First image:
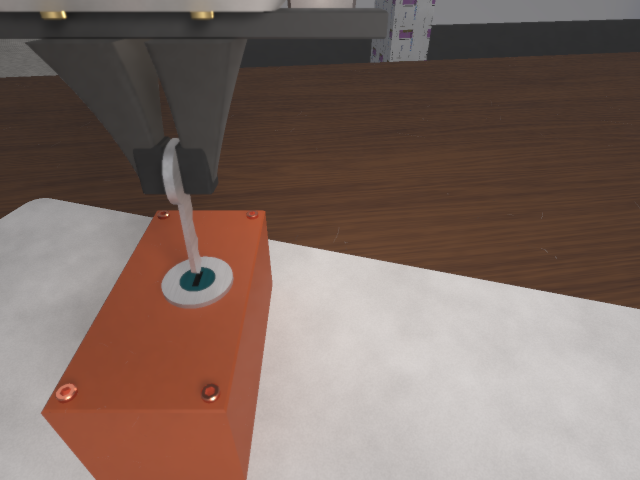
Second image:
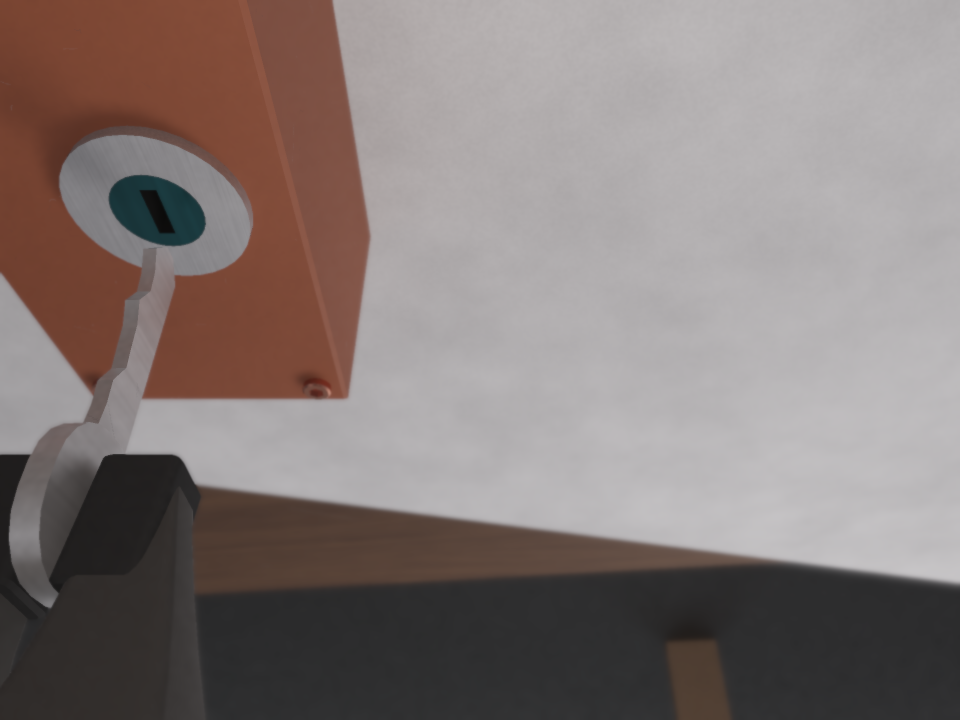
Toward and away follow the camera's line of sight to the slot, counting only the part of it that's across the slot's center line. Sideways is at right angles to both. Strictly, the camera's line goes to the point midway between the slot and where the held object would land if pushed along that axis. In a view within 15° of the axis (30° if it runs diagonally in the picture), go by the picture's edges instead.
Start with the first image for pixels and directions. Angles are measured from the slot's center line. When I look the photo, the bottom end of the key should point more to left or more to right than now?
right

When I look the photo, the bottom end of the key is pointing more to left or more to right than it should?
left

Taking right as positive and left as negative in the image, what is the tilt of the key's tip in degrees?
-3°

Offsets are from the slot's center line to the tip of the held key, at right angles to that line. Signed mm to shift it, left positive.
0.7 mm

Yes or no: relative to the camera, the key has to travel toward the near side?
No

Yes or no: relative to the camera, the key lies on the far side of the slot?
No
